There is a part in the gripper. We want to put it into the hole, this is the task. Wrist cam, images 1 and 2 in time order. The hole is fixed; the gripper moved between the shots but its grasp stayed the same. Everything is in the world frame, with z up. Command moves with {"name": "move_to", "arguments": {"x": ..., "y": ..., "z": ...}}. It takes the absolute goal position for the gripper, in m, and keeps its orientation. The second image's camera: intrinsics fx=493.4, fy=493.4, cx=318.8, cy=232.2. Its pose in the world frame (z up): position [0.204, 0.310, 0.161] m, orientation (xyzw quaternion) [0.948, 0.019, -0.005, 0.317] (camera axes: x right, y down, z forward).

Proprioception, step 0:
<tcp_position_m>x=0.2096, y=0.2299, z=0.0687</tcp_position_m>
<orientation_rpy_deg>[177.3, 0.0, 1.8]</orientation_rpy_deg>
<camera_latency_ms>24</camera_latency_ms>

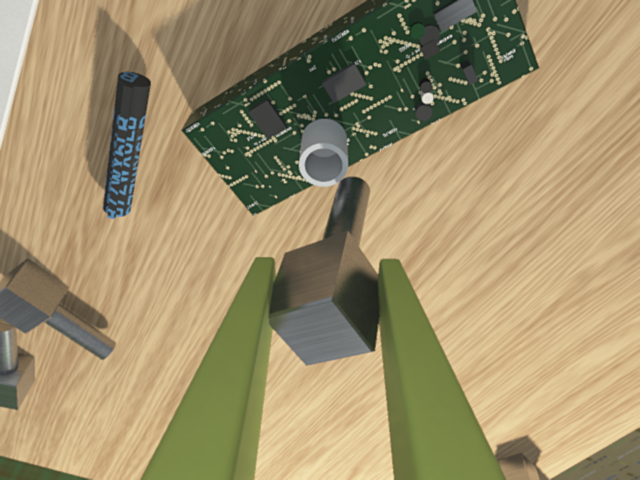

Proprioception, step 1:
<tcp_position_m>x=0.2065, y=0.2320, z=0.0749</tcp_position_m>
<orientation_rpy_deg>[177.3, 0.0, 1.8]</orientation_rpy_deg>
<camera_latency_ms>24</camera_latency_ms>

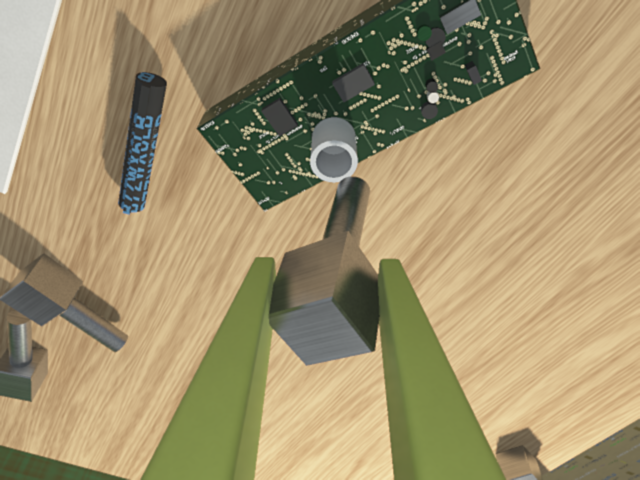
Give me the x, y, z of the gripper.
x=0.2065, y=0.2320, z=0.0749
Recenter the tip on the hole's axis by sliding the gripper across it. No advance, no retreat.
{"name": "move_to", "arguments": {"x": 0.2006, "y": 0.2362, "z": 0.0749}}
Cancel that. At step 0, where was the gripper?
x=0.2096, y=0.2299, z=0.0687
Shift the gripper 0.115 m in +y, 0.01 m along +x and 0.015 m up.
{"name": "move_to", "arguments": {"x": 0.2165, "y": 0.3470, "z": 0.0899}}
